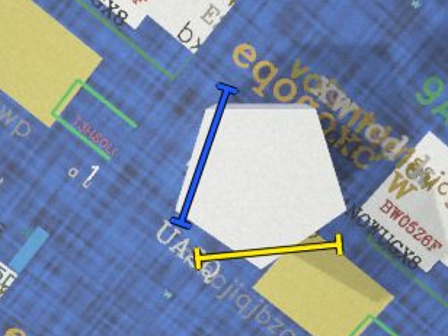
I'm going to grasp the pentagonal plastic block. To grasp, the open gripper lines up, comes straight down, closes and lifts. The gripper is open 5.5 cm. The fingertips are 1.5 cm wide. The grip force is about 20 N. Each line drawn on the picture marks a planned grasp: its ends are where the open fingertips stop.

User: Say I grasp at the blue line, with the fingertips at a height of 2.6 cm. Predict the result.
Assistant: It's held firmly, and lifts cleanly.
